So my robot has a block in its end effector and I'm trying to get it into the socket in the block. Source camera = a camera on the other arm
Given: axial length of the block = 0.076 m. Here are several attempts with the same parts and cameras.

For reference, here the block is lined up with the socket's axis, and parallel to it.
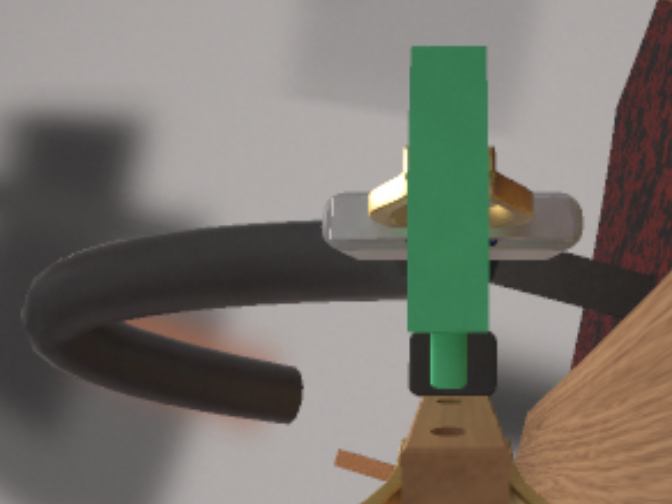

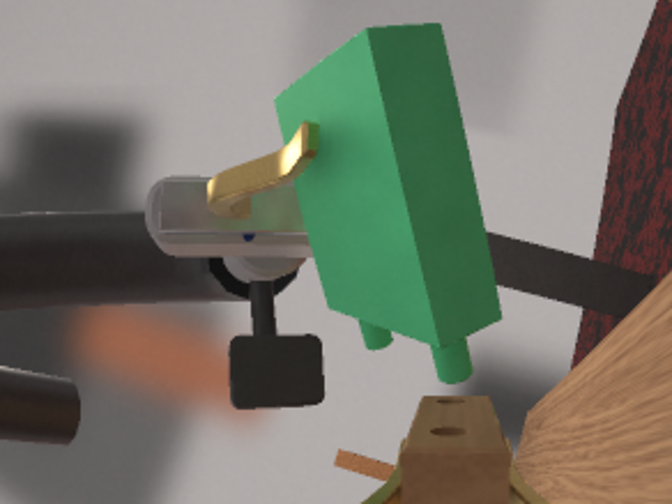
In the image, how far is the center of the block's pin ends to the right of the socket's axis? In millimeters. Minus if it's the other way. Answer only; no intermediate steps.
-9.4

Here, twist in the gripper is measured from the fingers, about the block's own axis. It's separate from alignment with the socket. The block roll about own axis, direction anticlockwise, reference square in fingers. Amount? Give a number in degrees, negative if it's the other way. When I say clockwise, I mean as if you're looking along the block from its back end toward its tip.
8.4

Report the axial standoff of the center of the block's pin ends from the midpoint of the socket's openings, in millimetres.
14.7

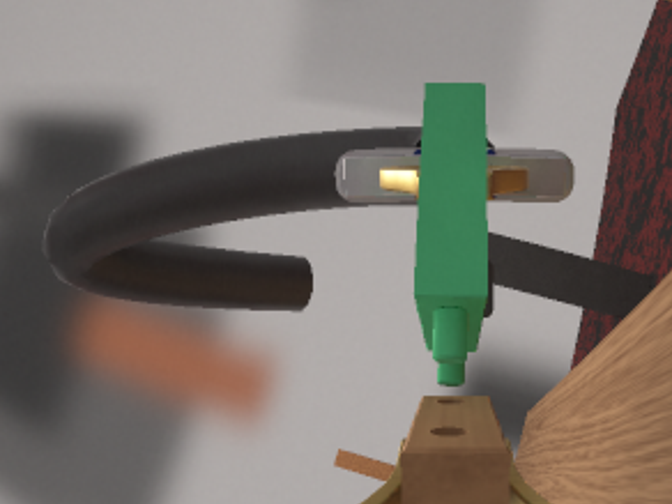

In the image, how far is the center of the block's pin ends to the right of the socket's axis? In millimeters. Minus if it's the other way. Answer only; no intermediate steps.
0.2

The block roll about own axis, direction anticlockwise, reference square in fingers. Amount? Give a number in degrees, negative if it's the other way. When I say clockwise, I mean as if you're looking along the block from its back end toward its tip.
0.1

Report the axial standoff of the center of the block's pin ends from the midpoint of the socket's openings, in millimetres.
9.8

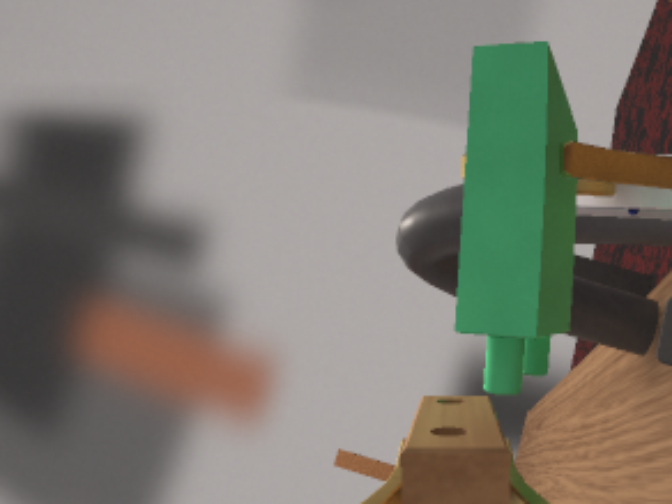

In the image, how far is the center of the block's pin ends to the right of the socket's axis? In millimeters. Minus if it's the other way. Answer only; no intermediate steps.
18.2

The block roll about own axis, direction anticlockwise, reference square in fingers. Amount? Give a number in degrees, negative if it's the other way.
30.9

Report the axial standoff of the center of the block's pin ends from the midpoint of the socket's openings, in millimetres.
9.2

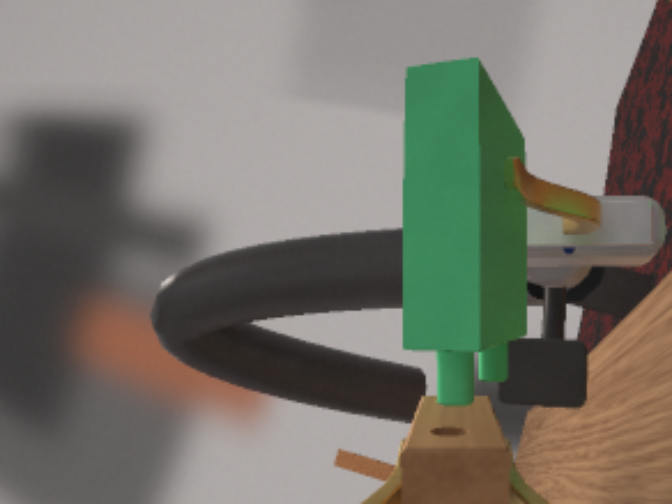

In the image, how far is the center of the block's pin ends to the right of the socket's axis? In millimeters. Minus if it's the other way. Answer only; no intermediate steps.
7.0

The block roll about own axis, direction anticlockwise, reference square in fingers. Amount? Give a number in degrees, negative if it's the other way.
0.0

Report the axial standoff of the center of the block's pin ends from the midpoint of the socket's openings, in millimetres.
6.5

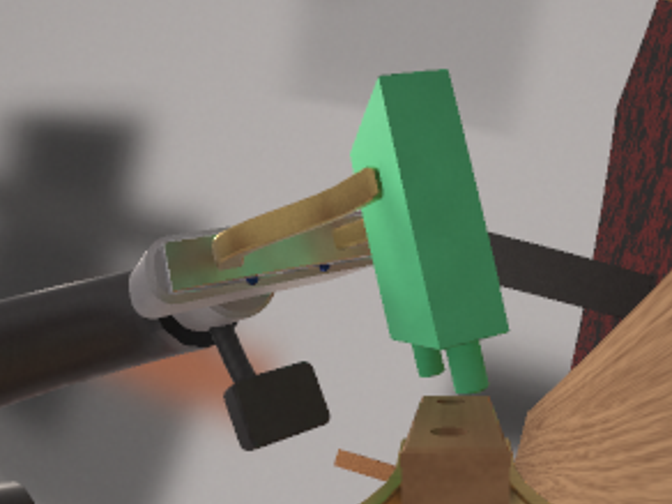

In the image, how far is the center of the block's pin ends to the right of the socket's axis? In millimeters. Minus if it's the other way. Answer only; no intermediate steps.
0.1

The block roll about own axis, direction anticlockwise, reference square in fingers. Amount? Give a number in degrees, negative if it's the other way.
-26.7

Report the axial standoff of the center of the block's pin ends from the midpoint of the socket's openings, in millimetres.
7.7

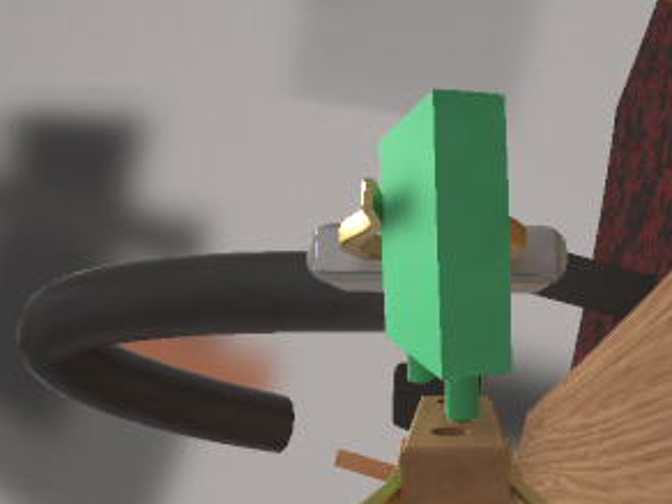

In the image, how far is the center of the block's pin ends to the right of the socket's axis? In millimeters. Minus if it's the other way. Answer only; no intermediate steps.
-2.8

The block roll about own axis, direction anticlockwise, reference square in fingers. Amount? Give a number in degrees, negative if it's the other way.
19.7

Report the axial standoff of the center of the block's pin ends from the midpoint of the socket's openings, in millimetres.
3.3
